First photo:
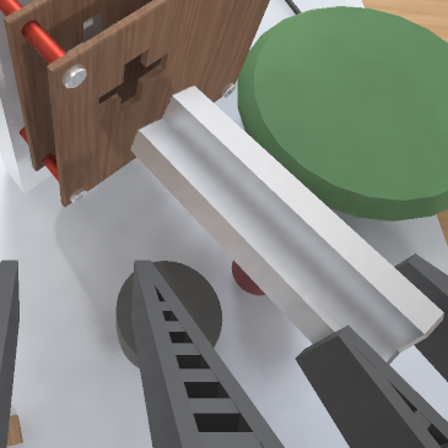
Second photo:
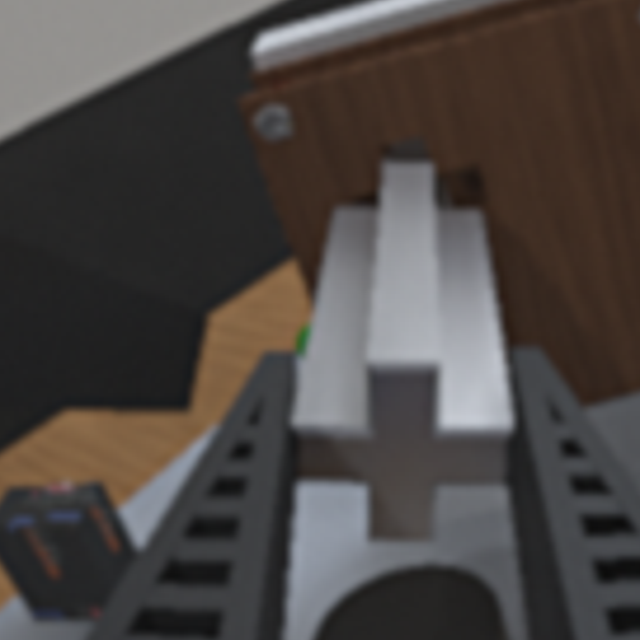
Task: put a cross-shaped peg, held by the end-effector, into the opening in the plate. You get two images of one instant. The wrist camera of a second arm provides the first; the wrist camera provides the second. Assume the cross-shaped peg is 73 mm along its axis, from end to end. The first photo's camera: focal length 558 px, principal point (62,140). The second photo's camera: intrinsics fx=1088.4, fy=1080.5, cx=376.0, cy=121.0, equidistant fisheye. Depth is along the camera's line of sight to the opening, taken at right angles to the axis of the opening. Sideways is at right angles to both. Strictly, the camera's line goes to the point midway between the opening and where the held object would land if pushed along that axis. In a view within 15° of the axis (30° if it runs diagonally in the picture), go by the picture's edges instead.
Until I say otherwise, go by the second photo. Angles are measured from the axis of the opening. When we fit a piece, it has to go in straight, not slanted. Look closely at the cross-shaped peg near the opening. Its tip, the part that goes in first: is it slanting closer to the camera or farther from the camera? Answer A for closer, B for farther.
B

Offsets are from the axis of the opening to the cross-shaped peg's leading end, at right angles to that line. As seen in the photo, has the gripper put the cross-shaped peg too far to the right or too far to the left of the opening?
It has put it too far to the left.

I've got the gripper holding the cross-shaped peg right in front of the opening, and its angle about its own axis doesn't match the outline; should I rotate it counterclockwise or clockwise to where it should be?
Rotate it 17° counterclockwise.

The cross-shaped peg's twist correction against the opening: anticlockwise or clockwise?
The twist correction is anticlockwise.

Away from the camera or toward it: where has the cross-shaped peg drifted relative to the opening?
Toward it

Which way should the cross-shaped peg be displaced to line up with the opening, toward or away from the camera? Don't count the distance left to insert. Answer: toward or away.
away
